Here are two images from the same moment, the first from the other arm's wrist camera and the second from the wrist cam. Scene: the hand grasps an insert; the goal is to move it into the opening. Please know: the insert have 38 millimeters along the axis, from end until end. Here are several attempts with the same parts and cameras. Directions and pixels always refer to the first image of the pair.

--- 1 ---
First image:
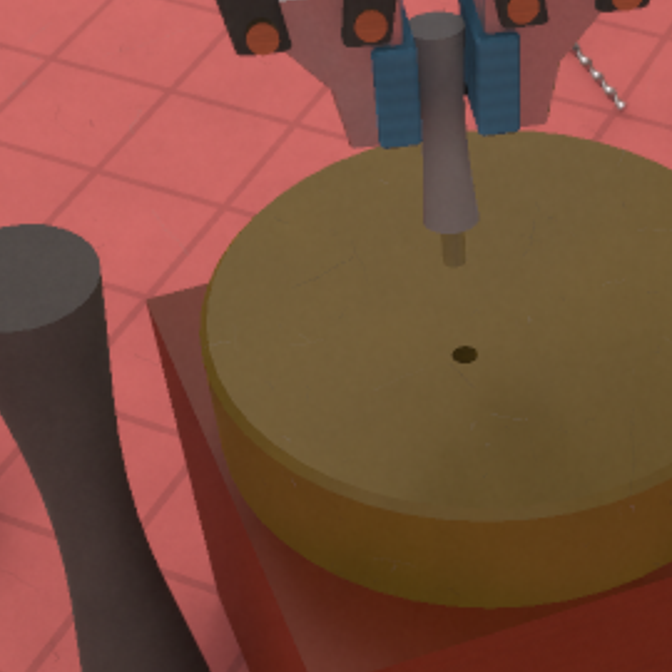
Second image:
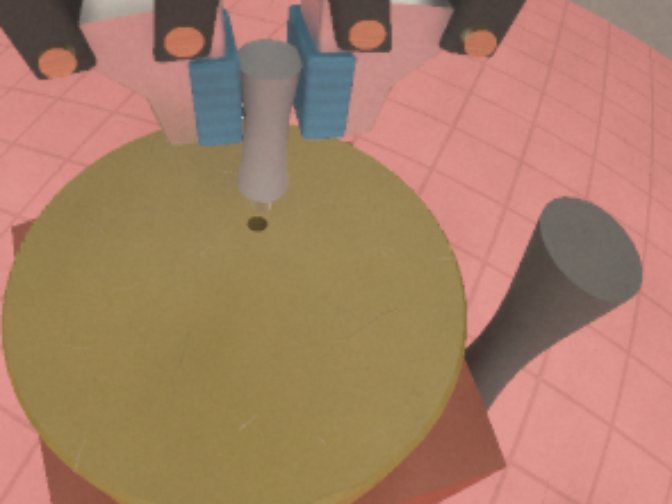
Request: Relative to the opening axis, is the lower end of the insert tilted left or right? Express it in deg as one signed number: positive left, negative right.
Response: -2
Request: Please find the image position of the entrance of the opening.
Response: (465, 354)

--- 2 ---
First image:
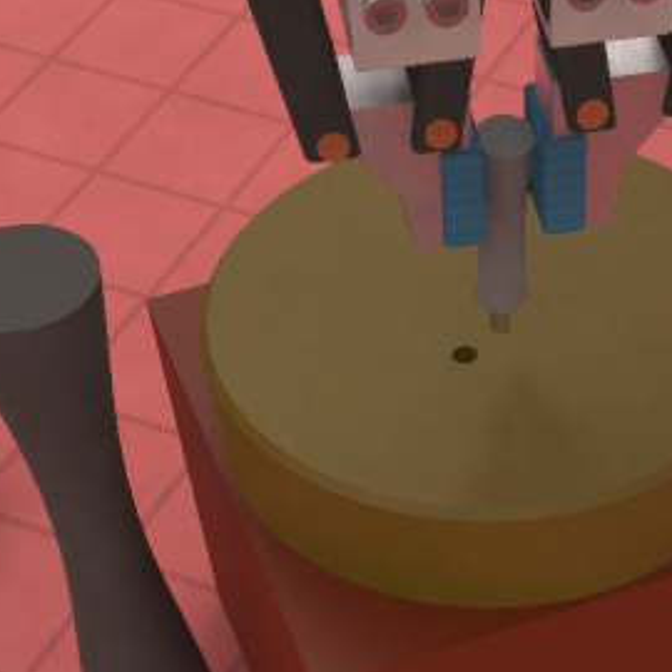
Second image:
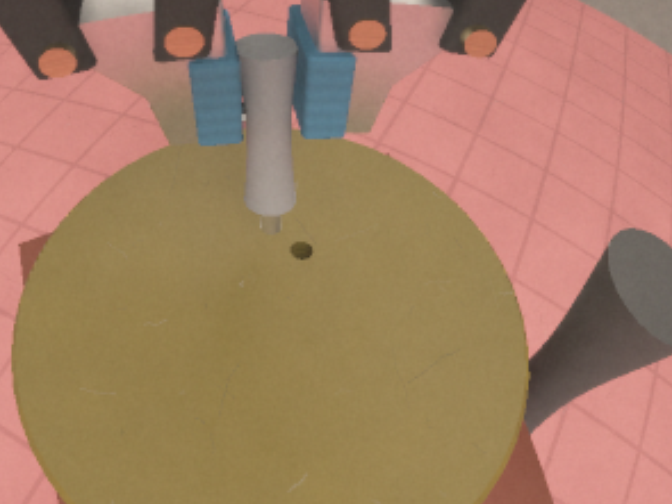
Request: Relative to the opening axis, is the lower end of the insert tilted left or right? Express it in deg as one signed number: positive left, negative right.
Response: 2
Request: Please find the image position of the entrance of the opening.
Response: (465, 354)

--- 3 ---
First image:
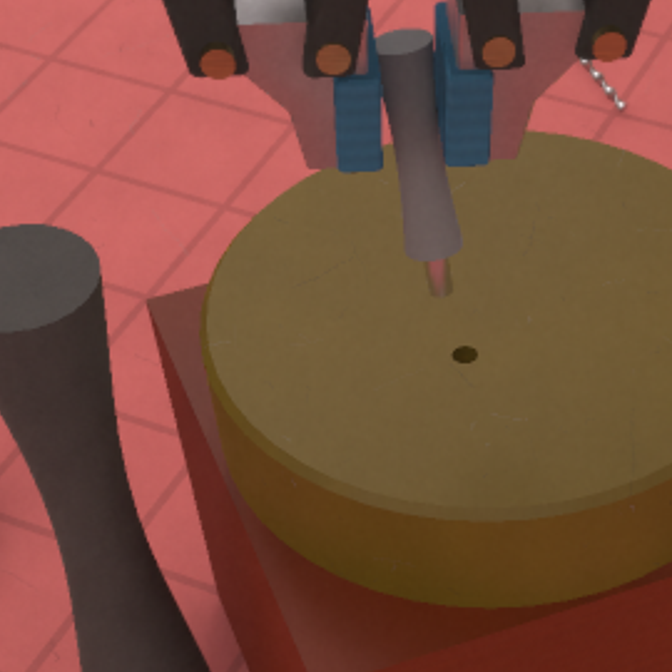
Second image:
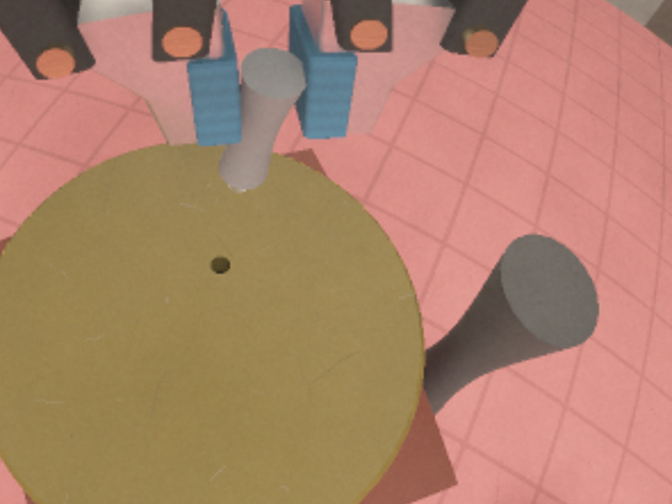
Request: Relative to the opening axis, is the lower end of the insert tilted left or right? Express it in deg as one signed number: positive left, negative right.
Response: -6
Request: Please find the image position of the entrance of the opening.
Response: (465, 354)

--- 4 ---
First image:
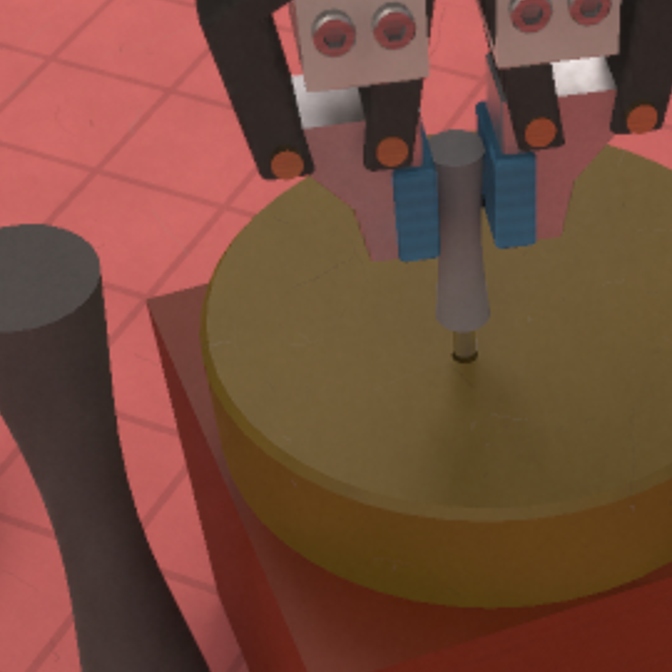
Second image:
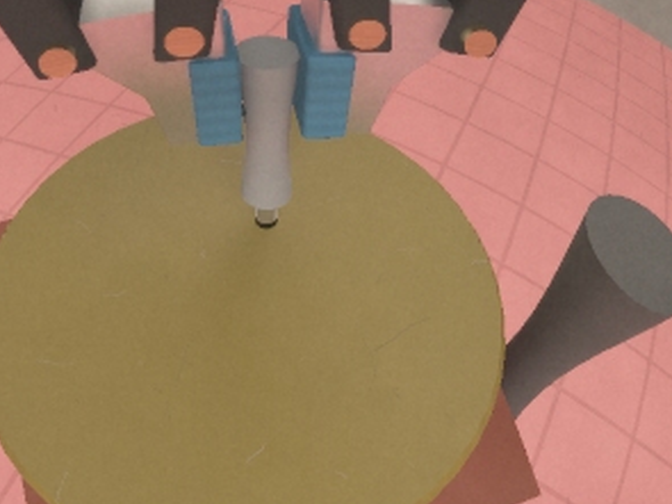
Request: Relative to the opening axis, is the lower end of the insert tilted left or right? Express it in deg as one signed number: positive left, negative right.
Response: 0
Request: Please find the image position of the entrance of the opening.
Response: (465, 354)

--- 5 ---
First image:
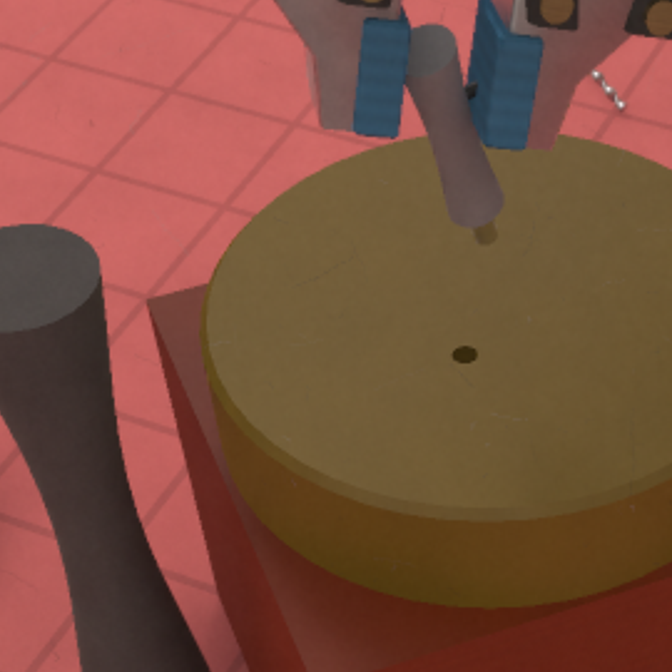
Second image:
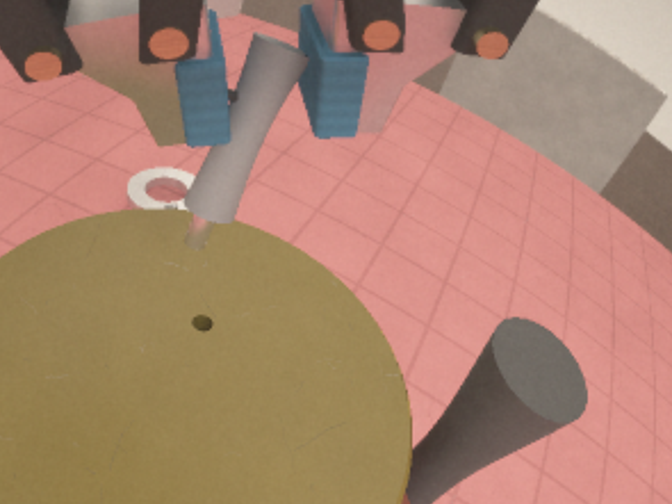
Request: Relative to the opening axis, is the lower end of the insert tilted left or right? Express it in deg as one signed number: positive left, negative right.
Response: -12
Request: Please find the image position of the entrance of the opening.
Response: (465, 354)

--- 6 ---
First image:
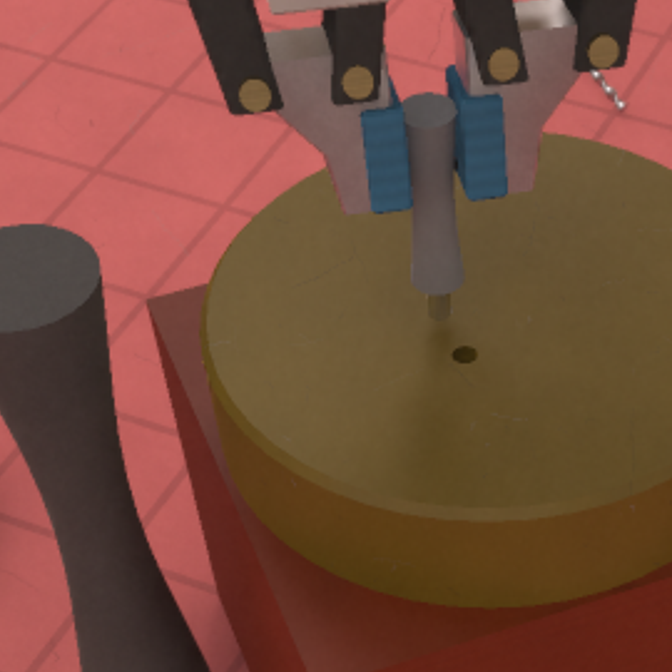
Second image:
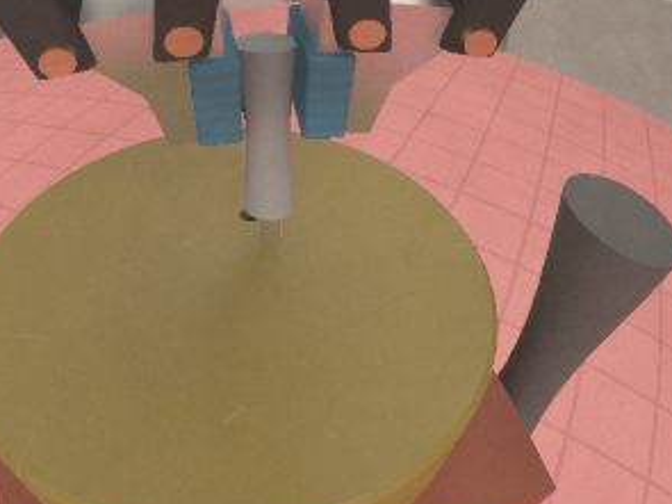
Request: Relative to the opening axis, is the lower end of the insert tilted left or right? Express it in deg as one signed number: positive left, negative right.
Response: 0
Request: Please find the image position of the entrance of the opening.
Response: (465, 354)
